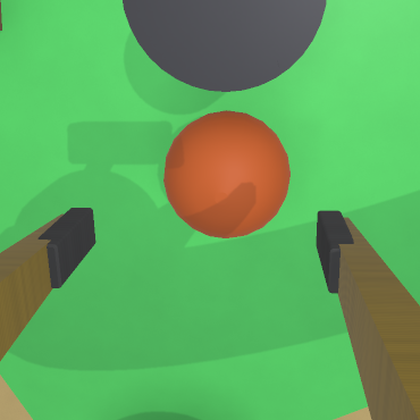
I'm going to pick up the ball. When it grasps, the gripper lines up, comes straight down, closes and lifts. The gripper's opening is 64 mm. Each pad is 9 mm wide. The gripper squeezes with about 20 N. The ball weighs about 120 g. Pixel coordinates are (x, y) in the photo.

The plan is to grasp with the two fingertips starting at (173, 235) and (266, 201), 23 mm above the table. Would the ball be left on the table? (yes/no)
yes
